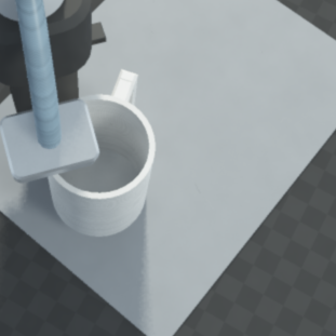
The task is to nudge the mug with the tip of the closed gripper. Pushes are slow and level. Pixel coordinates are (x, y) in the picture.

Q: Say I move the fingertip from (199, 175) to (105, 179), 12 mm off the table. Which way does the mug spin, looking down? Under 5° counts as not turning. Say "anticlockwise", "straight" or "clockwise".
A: straight
